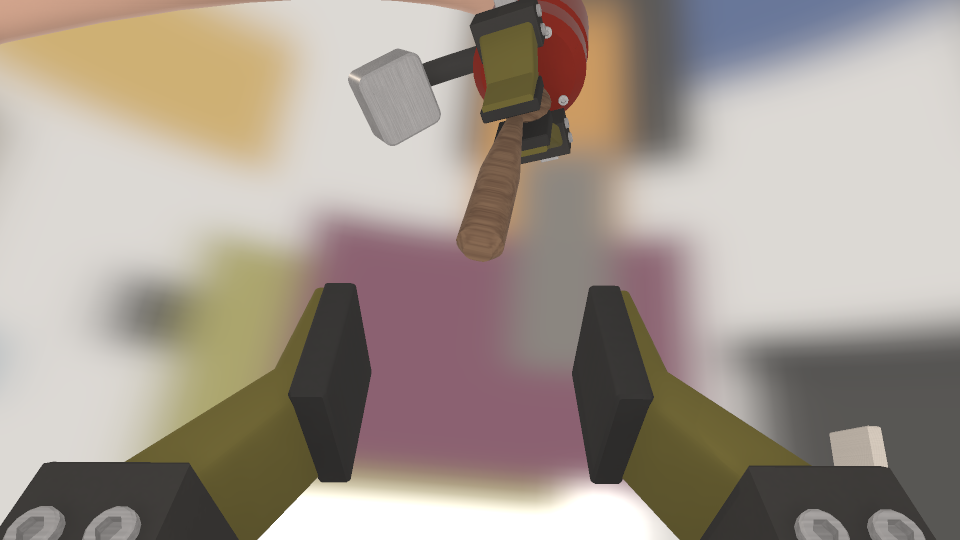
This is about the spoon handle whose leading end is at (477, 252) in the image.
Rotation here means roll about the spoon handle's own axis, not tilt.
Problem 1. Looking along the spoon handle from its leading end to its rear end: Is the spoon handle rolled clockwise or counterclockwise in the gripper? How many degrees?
clockwise, 25.5°

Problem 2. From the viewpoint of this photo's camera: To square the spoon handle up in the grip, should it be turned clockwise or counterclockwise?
counterclockwise

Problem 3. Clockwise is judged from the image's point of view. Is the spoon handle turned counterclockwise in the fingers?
no
